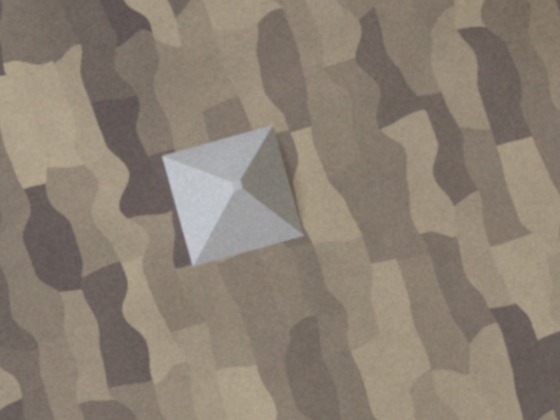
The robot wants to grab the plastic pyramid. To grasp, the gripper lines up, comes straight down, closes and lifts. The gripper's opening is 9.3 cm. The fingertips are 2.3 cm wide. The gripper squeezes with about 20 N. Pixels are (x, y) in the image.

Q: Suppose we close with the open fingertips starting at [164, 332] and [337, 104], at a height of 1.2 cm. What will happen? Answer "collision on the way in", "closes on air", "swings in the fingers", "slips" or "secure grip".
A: slips
